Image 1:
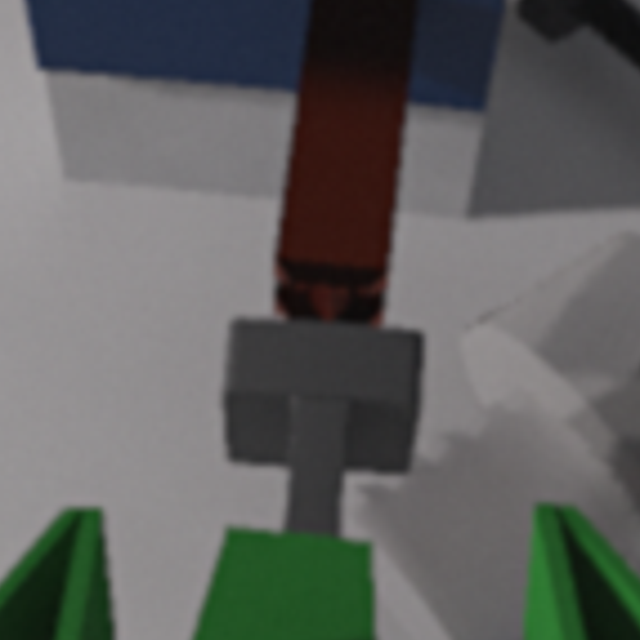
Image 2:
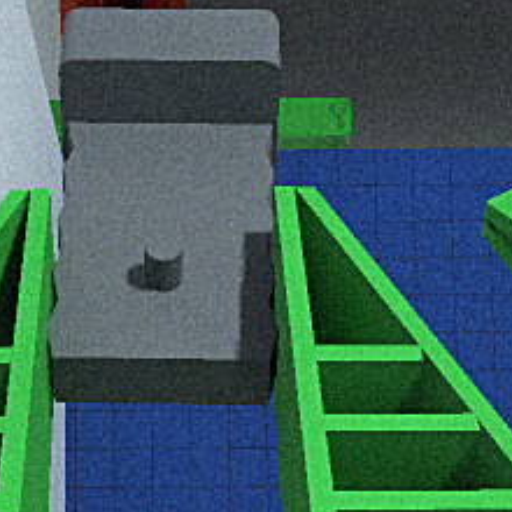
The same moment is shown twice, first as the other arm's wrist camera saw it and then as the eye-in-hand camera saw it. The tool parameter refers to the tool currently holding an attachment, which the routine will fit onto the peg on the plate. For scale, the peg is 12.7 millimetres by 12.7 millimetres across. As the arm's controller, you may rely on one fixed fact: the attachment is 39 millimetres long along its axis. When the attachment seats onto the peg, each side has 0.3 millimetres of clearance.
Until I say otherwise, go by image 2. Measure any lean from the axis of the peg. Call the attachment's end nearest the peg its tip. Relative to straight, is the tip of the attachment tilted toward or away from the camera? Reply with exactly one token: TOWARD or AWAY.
TOWARD

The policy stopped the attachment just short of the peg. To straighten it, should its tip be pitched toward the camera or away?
Its tip should be pitched away from the camera.

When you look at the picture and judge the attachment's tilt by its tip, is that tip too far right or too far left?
The tip is too far right.

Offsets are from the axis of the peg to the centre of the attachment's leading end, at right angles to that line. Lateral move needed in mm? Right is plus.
-4.8 mm

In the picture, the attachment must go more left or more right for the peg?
More left
